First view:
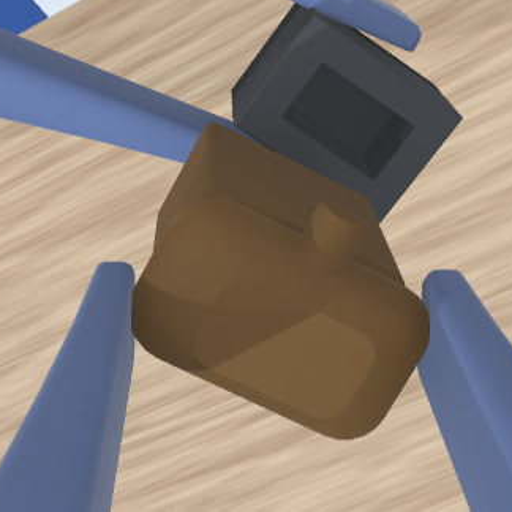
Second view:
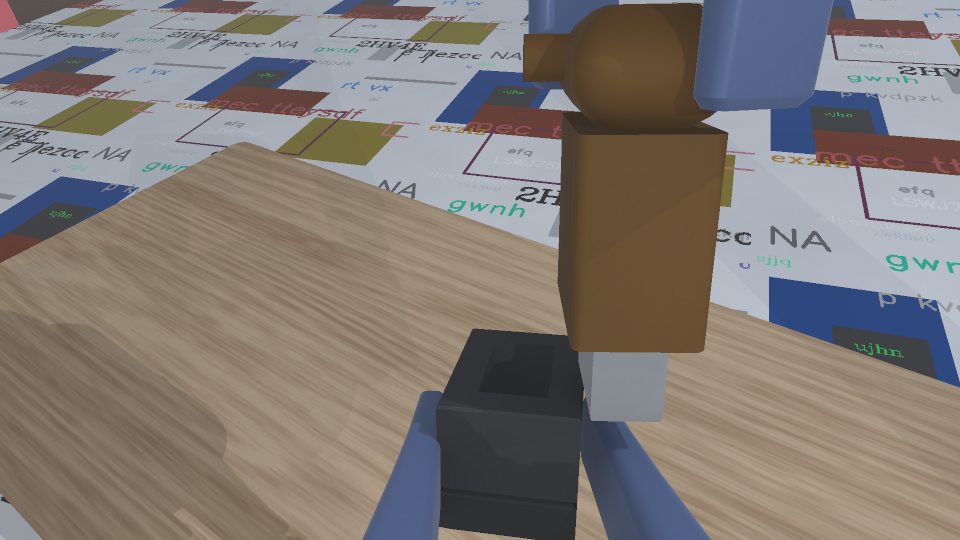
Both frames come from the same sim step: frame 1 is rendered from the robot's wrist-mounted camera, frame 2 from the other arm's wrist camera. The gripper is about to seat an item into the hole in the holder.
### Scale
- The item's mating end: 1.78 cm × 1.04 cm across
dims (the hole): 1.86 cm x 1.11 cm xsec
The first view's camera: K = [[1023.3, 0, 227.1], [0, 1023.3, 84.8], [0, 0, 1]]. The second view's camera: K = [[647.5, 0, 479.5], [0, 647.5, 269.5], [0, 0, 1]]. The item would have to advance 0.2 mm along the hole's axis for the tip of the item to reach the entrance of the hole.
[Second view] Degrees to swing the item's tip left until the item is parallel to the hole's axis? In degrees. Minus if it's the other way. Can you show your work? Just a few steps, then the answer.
Tip at (616, 392)
50 mm back along its center line: (638, 59)
If it were straight, that would be at (642, 59)
The difference has a component of 4.5 px left
At about 7.72 px/mm, that's 4.5 / 7.72 = 0.6 mm
Its rear end leans asin(0.6 / 50) = 1° that way, so its tip points right
So: +1

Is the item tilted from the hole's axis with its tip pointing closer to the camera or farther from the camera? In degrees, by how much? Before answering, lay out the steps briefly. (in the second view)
Tip at (616, 392)
50 mm back along its center line: (638, 59)
If it were straight, that would be at (642, 59)
The difference has a component of 0.0 px farther from the camera
At about 0.65 px/mm, that's 0.0 / 0.65 = 0.0 mm
Its rear end leans asin(0.0 / 50) = 0° that way
So: 0°

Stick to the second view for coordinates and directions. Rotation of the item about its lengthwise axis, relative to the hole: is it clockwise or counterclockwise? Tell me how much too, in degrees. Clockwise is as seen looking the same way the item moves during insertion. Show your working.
Across its tip, its midline runs from (585, 391) to (648, 392)
Matched to the hole, that would run from (584, 389) to (648, 394)
So it's rolled about 8° counterclockwise
So: counterclockwise, 8°

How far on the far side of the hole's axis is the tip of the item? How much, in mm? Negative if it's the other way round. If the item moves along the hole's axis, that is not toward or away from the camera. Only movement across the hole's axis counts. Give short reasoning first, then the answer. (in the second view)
The second view: tip at (616, 392), hole at (519, 367)
The first view: tip at (259, 180), hole at (348, 122)
Let g be the gap along the axis, d the offset away from the second view's camera, and s the offset to the right in the second view
s ≈ 16.0 mm
In the second view it looks -3.4 mm out along the axis: 0.89 g + 0.46 d - 0.04 s = -3.4
In the first view it looks 2.8 mm out along the axis: 0.31 g + 0.81 d + 0.5 s = 2.8
Solving: g = 0.3 mm, d = -6.5 mm
So: -6.5

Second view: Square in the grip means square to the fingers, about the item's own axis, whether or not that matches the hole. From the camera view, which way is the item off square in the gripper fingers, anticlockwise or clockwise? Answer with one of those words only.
clockwise
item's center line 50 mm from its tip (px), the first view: (280, 323)
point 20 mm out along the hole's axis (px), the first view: (366, 161)
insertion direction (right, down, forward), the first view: [-0.01, -0.24, 0.97]
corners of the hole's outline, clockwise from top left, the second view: (495, 341), (555, 346), (547, 397), (477, 391)
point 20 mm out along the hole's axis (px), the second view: (521, 256)
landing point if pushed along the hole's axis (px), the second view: (616, 393)
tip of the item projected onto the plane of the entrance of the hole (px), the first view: (259, 180)

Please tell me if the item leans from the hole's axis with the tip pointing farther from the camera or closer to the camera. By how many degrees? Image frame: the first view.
0°
